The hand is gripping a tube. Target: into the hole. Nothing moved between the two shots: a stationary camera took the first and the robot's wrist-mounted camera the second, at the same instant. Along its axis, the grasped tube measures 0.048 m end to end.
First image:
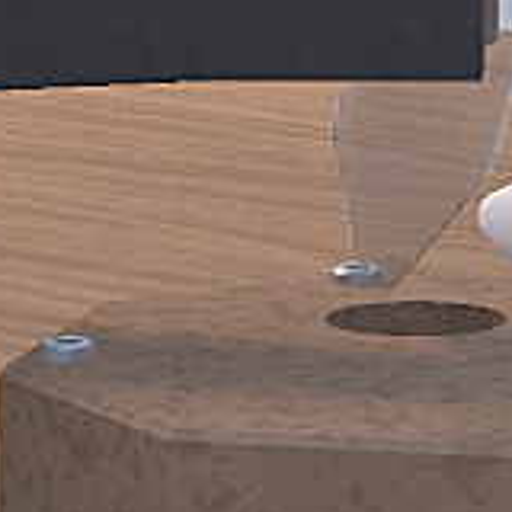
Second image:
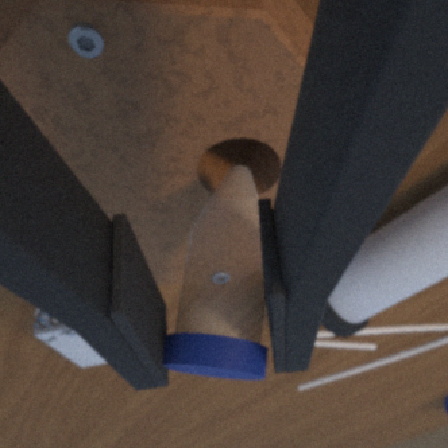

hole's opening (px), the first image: (416,318)
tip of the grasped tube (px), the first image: (376,280)
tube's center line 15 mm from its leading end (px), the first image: (408,162)
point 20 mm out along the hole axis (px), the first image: (416,144)
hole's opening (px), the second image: (239,171)
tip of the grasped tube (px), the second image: (240,170)
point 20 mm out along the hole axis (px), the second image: (247,236)
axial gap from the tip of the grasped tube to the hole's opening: 4.4 mm
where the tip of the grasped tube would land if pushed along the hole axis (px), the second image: (238,157)
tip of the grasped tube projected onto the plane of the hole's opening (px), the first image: (376,317)
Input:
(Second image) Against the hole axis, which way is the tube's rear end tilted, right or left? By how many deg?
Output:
13 degrees left
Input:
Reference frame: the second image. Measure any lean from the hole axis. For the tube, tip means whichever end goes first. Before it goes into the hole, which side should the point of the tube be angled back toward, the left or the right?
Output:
It should be angled back toward the left.
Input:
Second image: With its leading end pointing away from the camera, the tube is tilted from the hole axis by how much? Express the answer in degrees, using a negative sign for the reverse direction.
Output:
-15
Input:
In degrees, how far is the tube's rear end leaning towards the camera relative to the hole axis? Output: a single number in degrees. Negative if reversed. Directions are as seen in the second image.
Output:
-15
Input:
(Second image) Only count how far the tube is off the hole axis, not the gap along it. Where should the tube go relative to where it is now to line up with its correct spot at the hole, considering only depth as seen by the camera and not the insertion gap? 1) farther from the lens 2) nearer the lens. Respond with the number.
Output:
1
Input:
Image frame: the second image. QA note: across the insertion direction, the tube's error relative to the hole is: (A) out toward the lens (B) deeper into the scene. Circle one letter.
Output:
A
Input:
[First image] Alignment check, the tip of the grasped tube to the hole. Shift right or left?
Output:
right
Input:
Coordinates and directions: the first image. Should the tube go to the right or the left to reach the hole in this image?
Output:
The right
